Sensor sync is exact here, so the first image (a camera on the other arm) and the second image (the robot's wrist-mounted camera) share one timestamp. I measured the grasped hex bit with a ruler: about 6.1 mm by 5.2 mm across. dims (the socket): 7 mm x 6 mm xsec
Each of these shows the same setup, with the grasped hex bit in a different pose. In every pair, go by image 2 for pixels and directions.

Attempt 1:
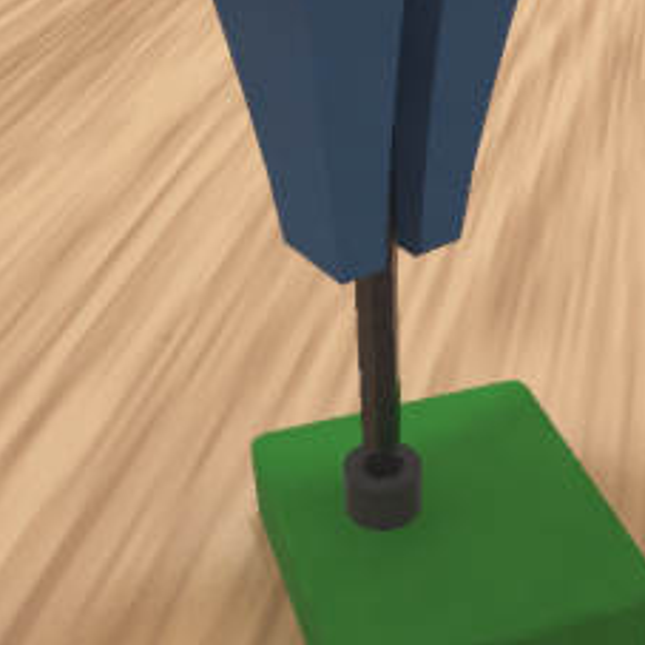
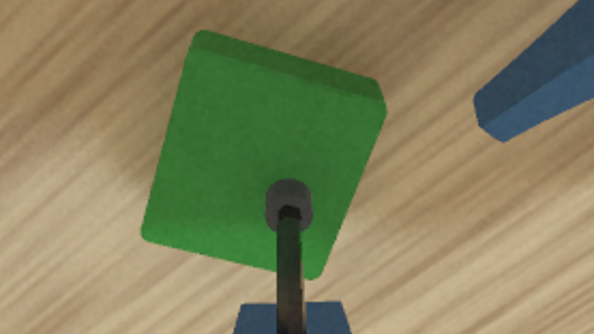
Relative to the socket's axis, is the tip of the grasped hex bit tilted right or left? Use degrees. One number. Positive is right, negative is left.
0
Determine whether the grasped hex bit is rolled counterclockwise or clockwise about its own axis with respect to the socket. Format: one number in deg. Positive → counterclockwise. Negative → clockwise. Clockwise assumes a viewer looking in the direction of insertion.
0
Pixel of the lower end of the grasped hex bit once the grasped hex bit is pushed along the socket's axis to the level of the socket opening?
[288, 215]
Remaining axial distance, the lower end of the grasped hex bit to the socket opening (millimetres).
4.4 mm

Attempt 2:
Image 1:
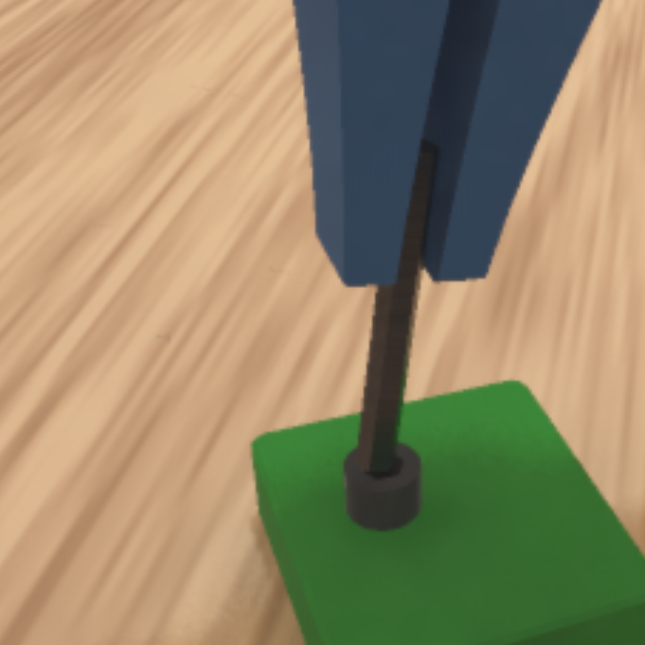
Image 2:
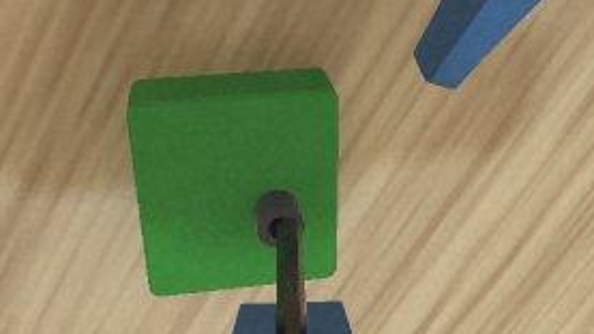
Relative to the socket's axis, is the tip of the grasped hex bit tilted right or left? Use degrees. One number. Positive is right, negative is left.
+8
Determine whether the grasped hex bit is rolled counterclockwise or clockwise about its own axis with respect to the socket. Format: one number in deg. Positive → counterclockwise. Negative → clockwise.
-6
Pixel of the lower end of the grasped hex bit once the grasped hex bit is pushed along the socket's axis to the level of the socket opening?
[287, 219]
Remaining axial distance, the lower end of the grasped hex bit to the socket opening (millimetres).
2.8 mm

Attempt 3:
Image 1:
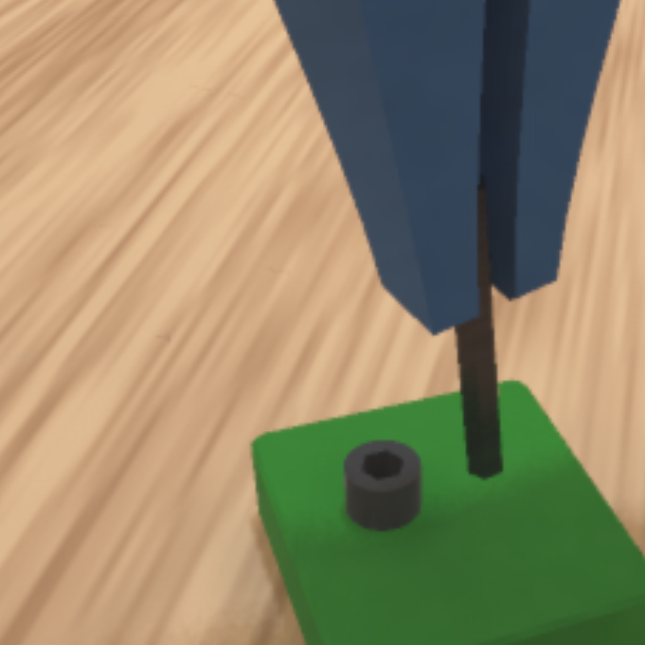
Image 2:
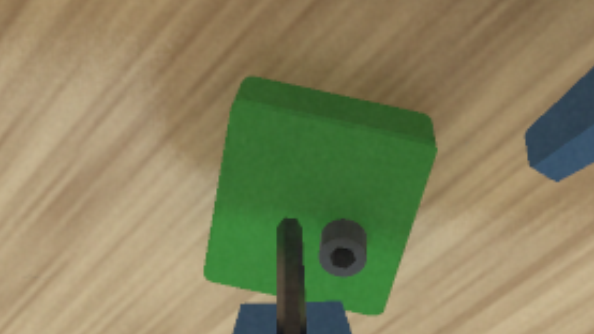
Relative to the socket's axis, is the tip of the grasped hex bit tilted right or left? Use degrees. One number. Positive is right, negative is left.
-6
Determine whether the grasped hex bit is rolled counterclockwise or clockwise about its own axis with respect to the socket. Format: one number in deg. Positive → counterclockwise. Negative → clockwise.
+9
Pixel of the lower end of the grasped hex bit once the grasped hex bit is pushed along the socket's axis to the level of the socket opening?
[289, 225]
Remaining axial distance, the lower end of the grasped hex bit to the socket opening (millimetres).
0.4 mm

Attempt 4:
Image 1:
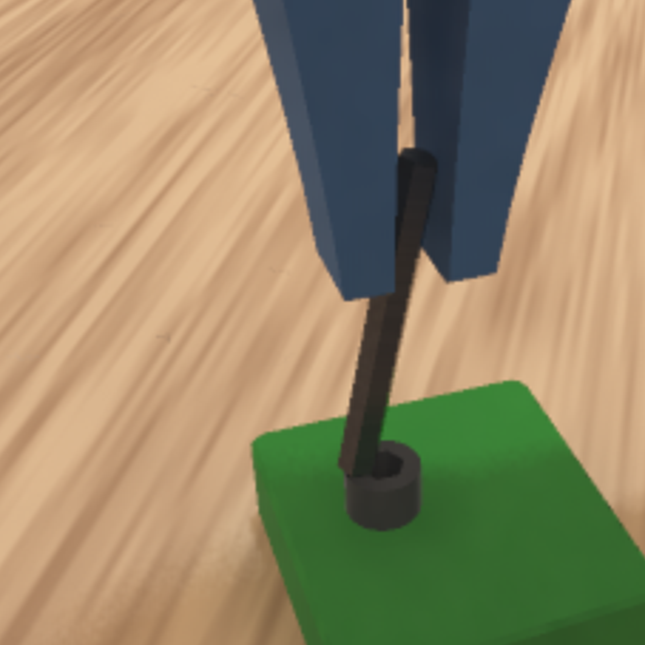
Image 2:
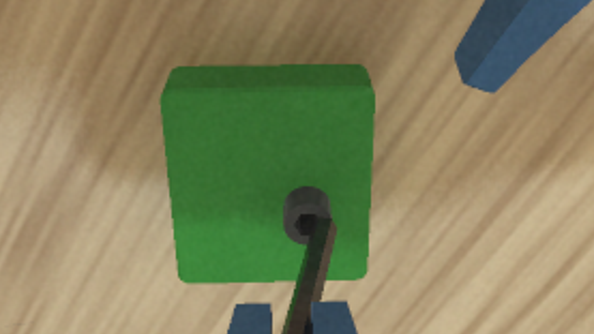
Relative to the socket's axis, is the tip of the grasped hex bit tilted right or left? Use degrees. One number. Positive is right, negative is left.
+12
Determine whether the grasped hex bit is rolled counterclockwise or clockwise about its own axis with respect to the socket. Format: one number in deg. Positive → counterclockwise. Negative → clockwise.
-2
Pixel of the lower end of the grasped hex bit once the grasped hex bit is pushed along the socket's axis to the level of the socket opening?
[325, 224]
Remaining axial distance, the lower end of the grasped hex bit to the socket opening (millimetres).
0.7 mm

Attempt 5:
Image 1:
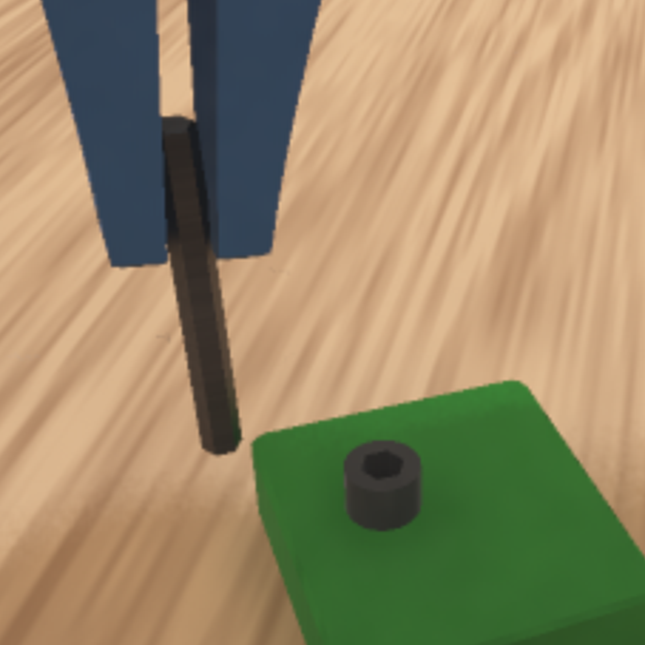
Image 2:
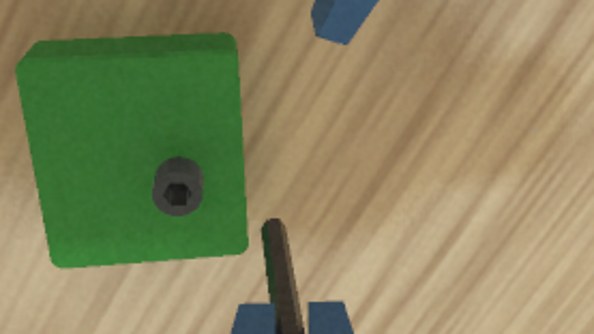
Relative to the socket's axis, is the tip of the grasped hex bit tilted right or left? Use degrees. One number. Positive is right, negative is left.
0
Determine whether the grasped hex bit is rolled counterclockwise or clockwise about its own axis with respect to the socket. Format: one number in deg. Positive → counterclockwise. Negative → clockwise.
0
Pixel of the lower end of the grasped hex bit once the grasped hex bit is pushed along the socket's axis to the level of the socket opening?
[272, 220]
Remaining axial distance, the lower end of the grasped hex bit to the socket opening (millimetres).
3.0 mm

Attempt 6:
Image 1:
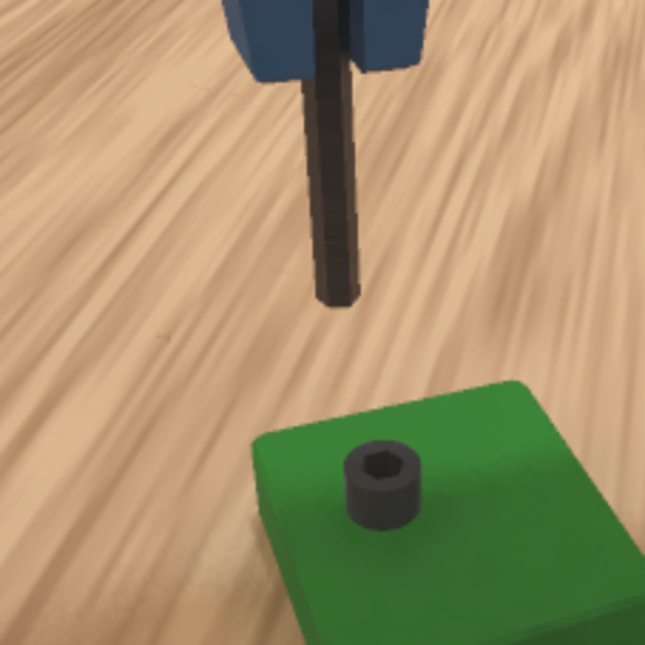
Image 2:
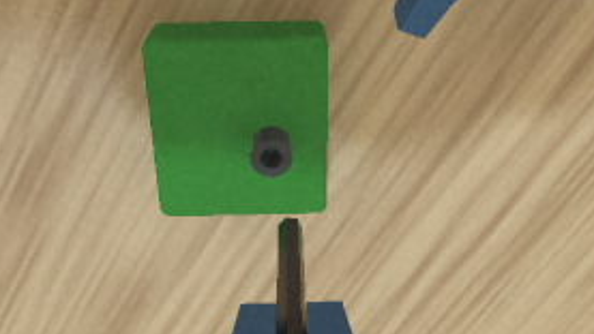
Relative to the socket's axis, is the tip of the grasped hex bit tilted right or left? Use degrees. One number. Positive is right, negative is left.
0
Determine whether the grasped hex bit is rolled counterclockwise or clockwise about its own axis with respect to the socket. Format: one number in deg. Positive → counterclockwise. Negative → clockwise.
-11
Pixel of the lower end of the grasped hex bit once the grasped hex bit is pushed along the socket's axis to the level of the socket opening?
[288, 165]
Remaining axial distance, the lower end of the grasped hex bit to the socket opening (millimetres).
29.7 mm
